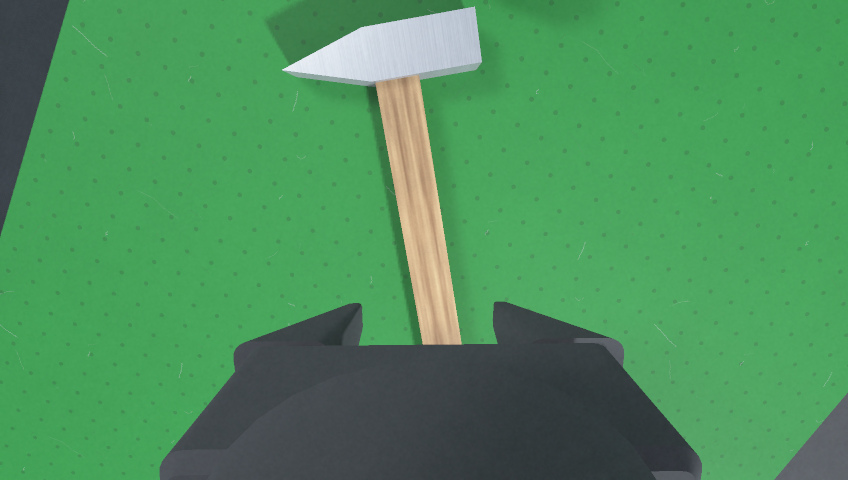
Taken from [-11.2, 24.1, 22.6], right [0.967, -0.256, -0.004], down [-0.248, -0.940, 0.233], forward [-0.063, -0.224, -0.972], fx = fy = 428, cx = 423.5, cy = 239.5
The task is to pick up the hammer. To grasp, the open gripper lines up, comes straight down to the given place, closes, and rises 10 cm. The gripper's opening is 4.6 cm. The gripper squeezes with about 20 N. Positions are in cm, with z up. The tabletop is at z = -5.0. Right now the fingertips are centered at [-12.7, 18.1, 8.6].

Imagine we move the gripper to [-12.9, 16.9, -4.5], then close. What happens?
It swings in the fingers, since they grip too far from its center of mass.

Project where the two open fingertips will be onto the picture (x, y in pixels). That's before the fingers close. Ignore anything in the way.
[393, 253] and [463, 252]

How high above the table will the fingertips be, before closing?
0.5 cm

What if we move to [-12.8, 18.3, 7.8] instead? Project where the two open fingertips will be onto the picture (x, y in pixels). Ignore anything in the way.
[360, 303] and [484, 302]

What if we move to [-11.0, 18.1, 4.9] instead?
[411, 272] and [518, 271]

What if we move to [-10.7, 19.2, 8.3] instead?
[409, 271] and [540, 270]

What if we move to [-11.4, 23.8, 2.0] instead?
[374, 145] and [472, 143]
